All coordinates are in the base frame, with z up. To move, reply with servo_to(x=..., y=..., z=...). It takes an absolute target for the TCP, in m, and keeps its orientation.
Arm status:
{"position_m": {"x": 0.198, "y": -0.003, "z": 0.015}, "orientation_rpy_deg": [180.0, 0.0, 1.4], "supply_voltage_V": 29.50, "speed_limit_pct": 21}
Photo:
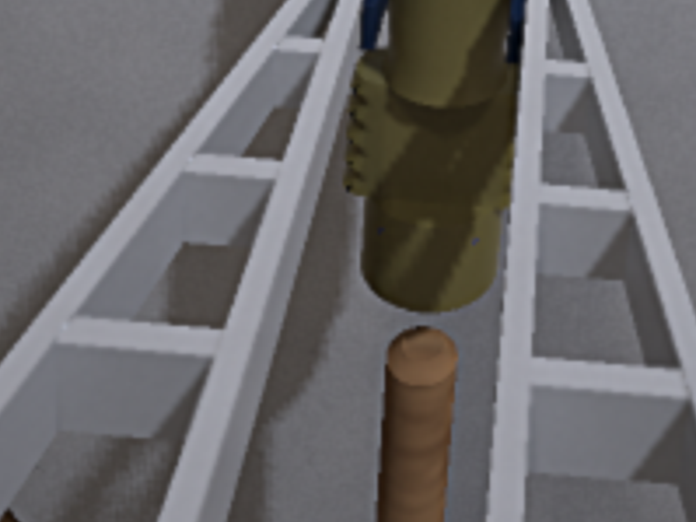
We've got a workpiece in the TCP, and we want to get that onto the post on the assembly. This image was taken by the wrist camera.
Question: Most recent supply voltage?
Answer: 29.50 V
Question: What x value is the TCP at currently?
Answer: 0.198 m
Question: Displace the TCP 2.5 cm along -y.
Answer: servo_to(x=0.198, y=-0.028, z=0.015)
